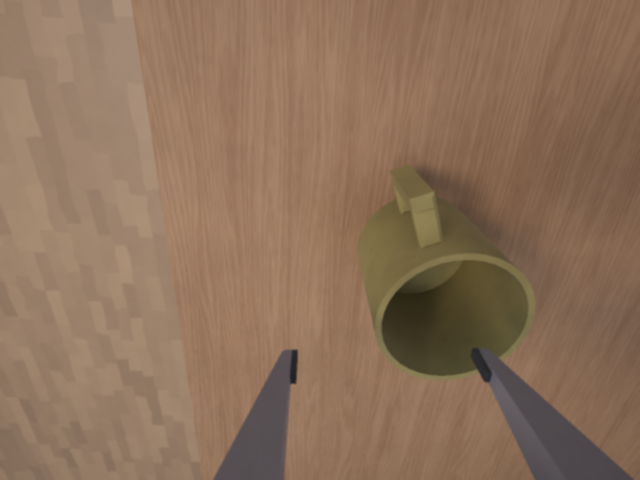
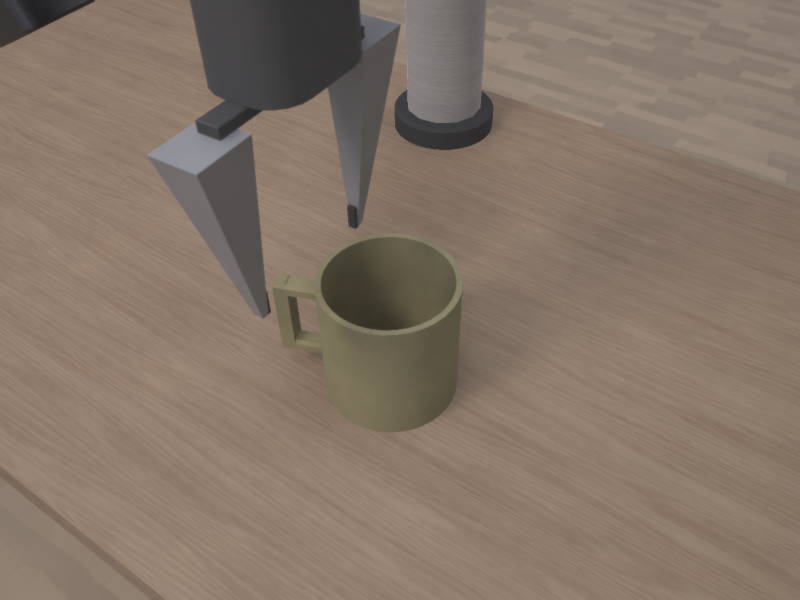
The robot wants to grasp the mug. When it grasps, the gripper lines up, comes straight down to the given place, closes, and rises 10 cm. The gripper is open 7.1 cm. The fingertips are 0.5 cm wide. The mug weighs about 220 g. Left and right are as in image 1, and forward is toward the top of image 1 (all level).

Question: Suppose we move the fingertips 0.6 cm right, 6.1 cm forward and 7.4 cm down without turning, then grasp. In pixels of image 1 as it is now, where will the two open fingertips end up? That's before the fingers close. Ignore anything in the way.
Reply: (311, 160) and (447, 159)

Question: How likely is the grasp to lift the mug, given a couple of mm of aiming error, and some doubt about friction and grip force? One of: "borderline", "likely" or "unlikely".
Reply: unlikely

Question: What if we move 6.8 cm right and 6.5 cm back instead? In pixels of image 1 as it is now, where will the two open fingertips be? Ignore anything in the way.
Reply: (439, 452) and (582, 450)

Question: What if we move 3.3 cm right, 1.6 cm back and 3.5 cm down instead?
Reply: (365, 326) and (501, 325)

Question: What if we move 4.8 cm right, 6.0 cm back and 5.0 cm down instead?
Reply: (382, 367) and (497, 366)

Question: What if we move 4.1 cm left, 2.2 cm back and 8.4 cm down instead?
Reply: (241, 285) and (350, 284)

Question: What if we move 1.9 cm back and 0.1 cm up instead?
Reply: (299, 387) and (463, 386)

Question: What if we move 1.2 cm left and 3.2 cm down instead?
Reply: (275, 306) and (420, 304)
